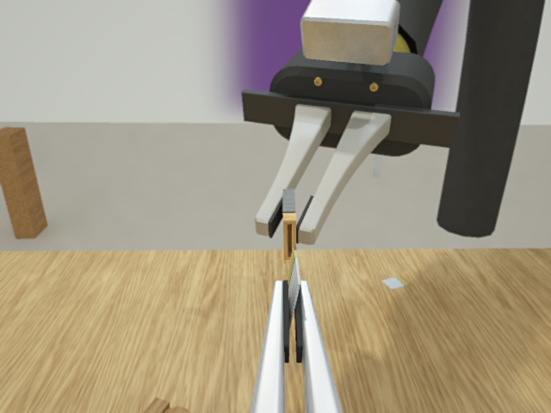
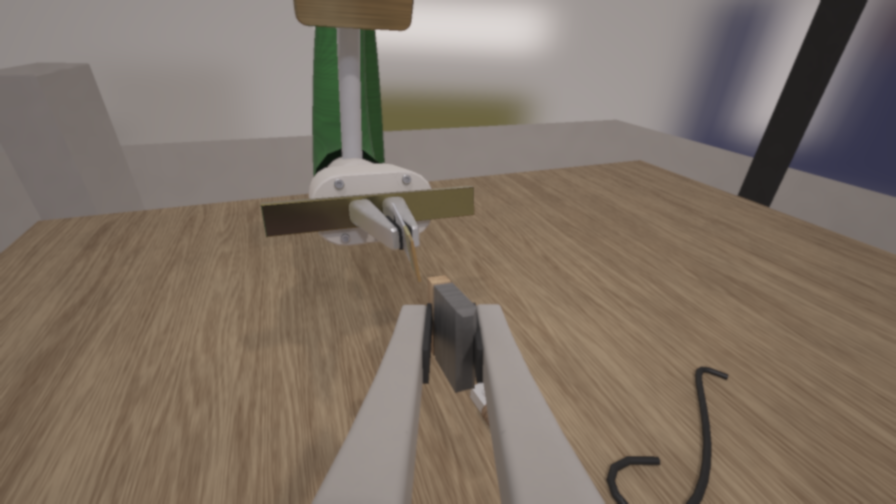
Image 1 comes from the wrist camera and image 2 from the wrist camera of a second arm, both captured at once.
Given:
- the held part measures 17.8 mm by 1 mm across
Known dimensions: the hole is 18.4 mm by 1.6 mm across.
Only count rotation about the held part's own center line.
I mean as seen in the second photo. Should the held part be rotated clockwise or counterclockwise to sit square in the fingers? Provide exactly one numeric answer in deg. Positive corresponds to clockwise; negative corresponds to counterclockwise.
10

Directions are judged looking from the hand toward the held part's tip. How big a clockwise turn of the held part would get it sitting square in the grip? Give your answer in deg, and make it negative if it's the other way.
-10

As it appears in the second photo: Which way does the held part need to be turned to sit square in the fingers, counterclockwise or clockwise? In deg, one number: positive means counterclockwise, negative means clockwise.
-10

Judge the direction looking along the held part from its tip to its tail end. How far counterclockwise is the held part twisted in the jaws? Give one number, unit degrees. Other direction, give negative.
10
